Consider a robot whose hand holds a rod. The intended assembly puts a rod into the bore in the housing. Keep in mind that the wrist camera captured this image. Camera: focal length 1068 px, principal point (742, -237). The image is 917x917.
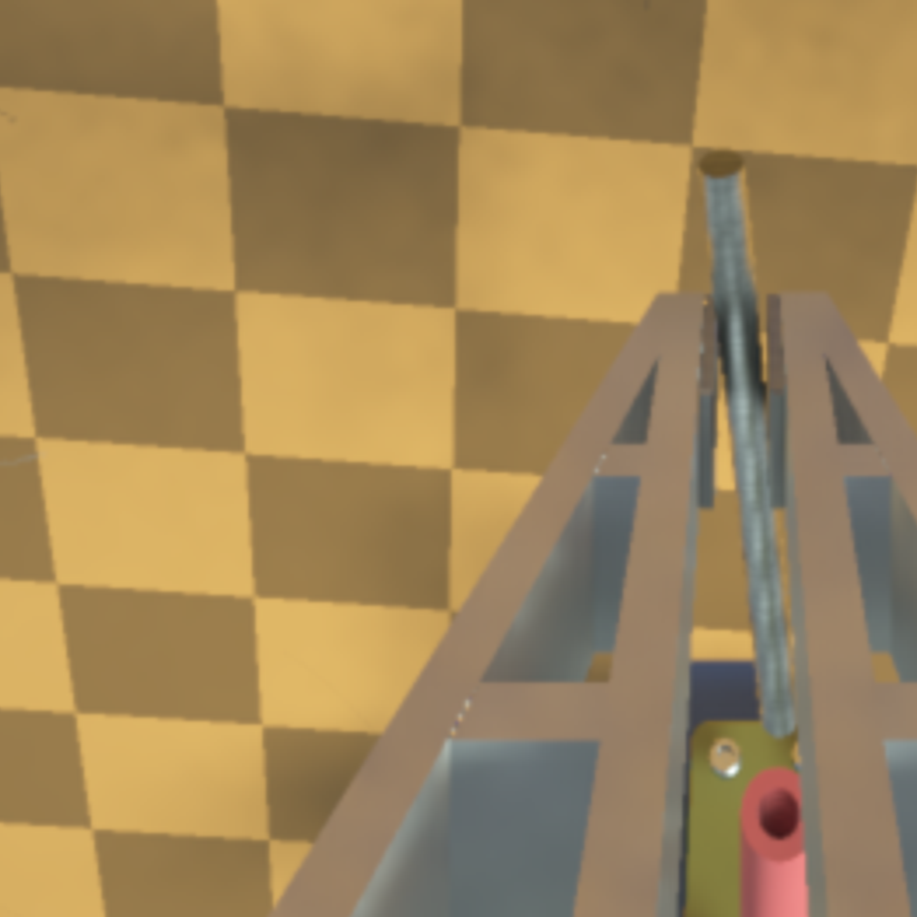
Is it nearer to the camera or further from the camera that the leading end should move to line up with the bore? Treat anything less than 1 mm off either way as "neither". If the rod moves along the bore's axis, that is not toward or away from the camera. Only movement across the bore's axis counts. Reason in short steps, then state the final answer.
Leading end at (779, 714), bore at (778, 813)
Gap along the axis ≈ 17.4 mm
Pushed straight in, it lands at (777, 818)
Its miss has a component of 5.4 px nearer to the camera
Scale that way ≈ 11.2 px/mm
Offset = 5.4 / 11.2 = 0.5 mm
Final answer: neither

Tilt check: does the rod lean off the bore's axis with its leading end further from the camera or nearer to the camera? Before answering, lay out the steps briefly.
If it were straight, the rod would be seen about 30° from end-on
It's seen about 32° from end-on
Its tail end leans 32 - 30 = 2° further from the camera, so its leading end points nearer to the camera
Final answer: Nearer
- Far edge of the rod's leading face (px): (780, 693)
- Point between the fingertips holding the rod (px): (742, 343)
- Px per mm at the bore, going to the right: 9.0
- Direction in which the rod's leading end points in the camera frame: [0.09, 0.96, 0.28]
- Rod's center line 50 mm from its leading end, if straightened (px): (787, 350)
